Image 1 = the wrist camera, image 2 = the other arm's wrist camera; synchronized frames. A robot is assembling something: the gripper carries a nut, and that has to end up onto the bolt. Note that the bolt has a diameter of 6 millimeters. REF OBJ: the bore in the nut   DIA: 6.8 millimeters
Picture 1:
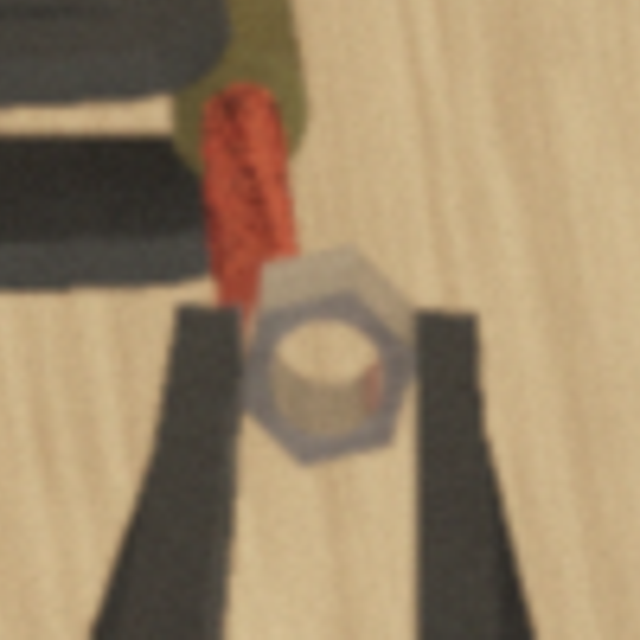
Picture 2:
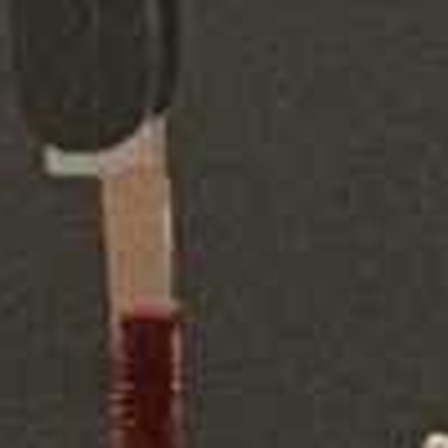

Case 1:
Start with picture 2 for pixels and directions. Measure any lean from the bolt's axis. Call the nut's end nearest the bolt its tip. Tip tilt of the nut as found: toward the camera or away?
As found, the tip is tilted 6° away from the camera.
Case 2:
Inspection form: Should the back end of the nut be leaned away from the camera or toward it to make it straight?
The back end should be leaned 6° away from the camera.
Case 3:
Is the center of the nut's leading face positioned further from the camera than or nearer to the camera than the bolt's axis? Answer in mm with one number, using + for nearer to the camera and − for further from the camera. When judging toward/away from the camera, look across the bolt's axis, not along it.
-4
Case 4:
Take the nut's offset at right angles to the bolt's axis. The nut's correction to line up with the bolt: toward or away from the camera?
Toward
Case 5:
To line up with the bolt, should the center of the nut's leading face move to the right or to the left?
Right
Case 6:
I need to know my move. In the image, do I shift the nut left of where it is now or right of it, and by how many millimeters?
Right of it, 4 mm
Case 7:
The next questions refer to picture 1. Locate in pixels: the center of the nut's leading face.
(328, 326)
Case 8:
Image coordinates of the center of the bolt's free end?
(259, 297)
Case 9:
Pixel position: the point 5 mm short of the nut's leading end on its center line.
(326, 378)
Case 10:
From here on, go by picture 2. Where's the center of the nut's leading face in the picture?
(100, 167)
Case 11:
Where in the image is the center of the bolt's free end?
(147, 308)
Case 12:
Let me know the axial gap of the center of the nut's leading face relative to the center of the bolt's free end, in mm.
11
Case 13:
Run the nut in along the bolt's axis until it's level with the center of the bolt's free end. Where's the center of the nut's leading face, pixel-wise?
(100, 303)
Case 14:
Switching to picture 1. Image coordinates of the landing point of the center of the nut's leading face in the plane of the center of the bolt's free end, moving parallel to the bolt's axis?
(313, 217)
